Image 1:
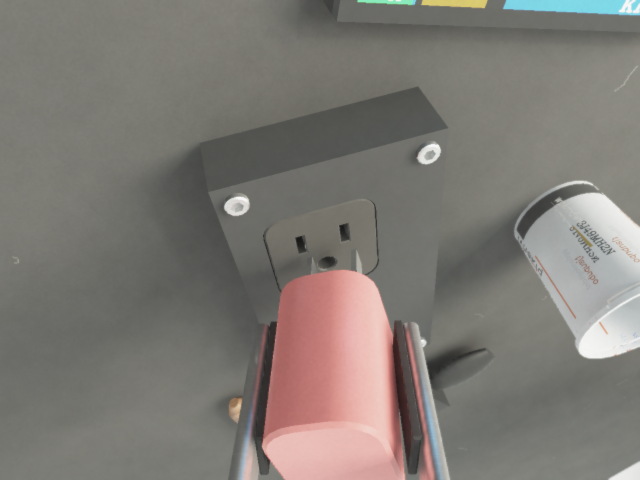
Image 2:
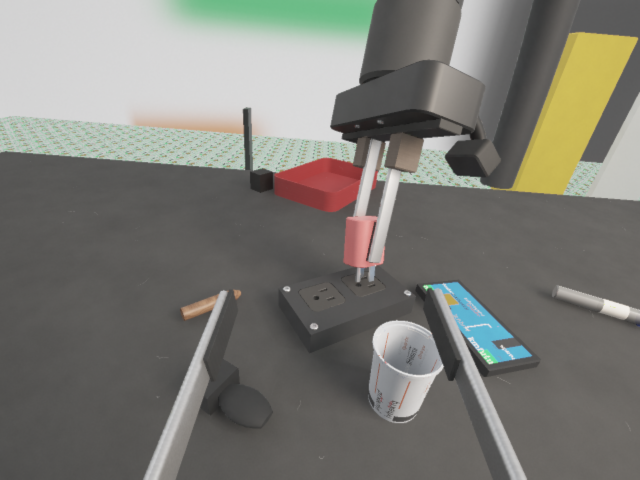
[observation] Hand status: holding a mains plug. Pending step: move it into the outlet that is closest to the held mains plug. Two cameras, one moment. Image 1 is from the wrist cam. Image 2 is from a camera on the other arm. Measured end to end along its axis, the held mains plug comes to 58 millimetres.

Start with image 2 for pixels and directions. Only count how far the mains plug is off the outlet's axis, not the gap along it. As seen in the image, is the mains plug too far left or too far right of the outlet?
Too far left
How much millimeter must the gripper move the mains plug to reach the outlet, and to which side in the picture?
1.6 mm to the right
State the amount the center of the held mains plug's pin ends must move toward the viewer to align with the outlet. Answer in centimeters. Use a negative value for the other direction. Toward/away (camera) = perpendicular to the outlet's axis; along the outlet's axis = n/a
-0.44
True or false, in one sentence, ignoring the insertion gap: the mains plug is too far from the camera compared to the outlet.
False, it is not too far from the camera.
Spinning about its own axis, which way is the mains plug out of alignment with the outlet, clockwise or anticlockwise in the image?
It's out anticlockwise.
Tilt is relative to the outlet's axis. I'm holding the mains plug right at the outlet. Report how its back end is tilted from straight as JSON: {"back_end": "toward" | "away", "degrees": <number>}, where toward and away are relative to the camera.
{"back_end": "away", "degrees": 17}
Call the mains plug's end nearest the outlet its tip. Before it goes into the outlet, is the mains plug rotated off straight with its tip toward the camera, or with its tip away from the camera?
It's rotated with its tip toward the camera.
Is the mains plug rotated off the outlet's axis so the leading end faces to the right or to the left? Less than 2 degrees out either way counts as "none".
right
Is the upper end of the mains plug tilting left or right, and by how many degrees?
Left, 5 degrees
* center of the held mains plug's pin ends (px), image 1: [339, 272]
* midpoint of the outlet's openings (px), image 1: [325, 251]
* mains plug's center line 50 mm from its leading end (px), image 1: [337, 437]
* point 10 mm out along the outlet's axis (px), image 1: [334, 277]
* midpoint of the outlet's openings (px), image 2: [363, 283]
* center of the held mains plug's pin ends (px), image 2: [361, 280]
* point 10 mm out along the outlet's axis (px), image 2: [364, 274]
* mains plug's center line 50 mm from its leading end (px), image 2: [366, 226]
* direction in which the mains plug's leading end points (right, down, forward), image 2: [-0.05, 0.98, 0.20]
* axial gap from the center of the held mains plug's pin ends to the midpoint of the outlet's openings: 0.58 cm
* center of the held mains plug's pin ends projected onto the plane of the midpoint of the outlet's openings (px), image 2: [361, 285]
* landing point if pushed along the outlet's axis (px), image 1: [333, 257]
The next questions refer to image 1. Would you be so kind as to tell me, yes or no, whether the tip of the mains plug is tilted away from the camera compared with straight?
Yes
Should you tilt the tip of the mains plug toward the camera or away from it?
toward
